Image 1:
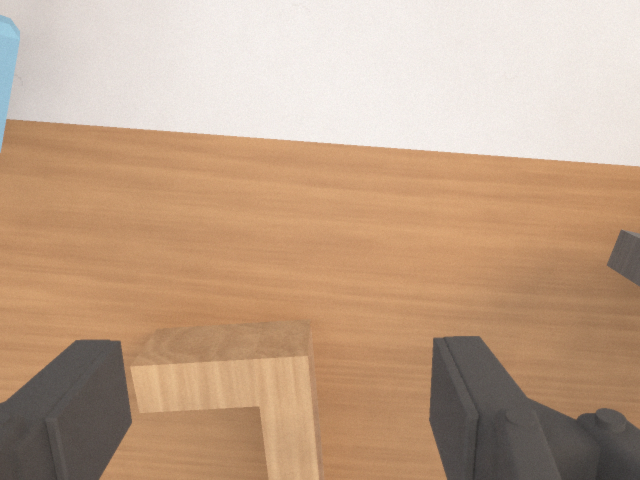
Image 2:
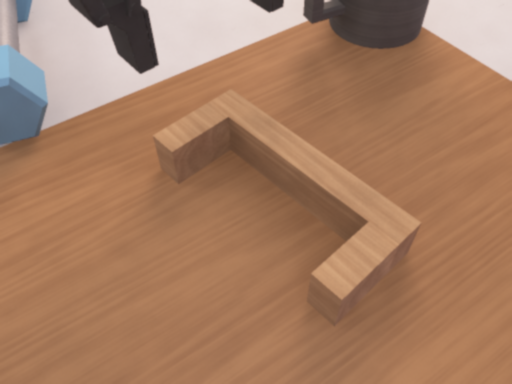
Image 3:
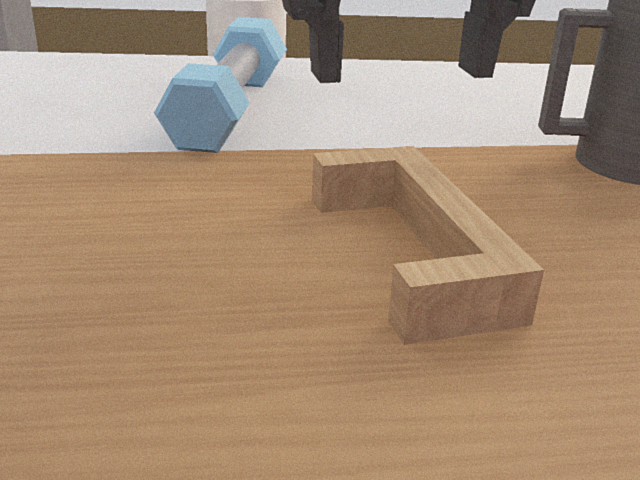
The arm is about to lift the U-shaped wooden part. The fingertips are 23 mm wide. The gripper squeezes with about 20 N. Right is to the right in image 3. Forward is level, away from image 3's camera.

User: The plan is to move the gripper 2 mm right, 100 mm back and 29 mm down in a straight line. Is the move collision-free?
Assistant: Yes
